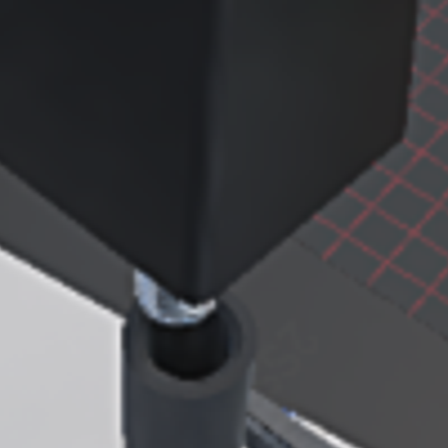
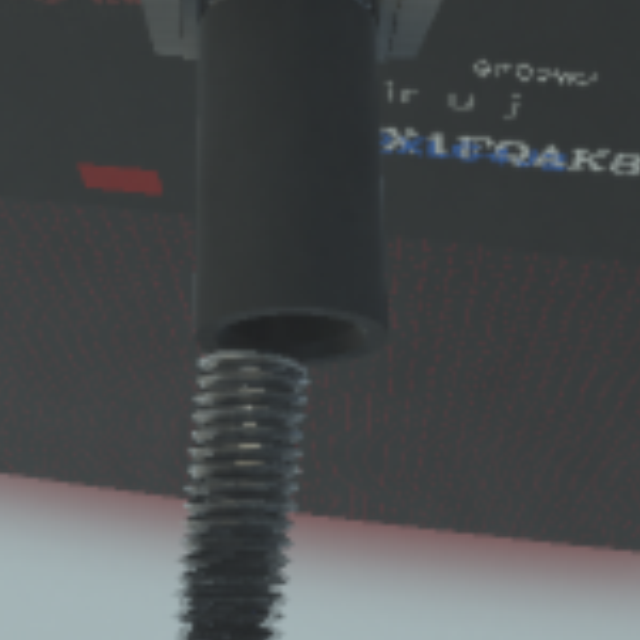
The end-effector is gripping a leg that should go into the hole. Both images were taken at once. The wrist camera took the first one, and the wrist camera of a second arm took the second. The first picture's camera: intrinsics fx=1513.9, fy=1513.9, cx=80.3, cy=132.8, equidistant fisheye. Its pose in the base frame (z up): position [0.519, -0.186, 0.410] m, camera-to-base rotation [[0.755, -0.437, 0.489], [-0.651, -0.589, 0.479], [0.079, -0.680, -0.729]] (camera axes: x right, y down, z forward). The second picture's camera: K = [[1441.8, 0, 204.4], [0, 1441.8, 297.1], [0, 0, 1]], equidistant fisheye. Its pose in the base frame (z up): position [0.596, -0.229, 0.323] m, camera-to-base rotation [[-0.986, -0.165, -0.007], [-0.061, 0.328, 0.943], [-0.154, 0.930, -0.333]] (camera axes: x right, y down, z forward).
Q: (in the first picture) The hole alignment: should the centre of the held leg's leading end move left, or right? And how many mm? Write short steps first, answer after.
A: Tip at (176, 293), hole at (189, 337)
Gap along the axis ≈ 0.6 mm
Pushed straight in, it lands at (176, 296)
Its miss has a component of 14.8 px left
Scale that way ≈ 10.34 px/mm
Offset = 14.8 / 10.34 = 1.4 mm
Answer: 1.4 mm right

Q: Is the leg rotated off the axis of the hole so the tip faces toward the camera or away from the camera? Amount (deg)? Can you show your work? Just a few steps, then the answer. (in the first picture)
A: Tip at (176, 293)
30 mm back along its center line: (190, 70)
If it were straight, that would be at (184, 100)
The difference has a component of 31.4 px away from the camera
At about 9.43 px/mm, that's 31.4 / 9.43 = 3.3 mm
Its rear end leans asin(3.3 / 30) = 6° that way, so its tip points toward the camera
Answer: 6° toward

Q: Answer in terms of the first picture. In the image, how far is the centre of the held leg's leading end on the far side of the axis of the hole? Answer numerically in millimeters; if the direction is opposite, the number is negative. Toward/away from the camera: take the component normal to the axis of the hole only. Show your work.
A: The first picture: tip at (176, 293), hole at (189, 337)
The second picture: tip at (254, 362), hole at (291, 338)
Let g be the gap along the axis, d the offset away from the first picture's camera, and s the offset to the right in the first picture
s ≈ -1.4 mm
In the first picture it looks 4.1 mm out along the axis: 0.5 g + 0.87 d + 0.01 s = 4.1
In the second picture it looks 1.7 mm out along the axis: 0.95 g + 0.19 d - 0.24 s = 1.7
Solving: g = 0.6 mm, d = 4.4 mm
Answer: 4.4
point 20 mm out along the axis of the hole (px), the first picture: (196, 219)
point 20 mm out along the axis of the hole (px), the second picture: (292, 632)
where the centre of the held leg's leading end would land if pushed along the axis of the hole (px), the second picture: (254, 355)

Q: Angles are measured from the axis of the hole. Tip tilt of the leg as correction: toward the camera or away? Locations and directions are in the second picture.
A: As correction, the tip should be tilted 3° away from the camera.

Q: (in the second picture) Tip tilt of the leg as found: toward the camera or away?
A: As found, the tip is tilted 3° toward the camera.
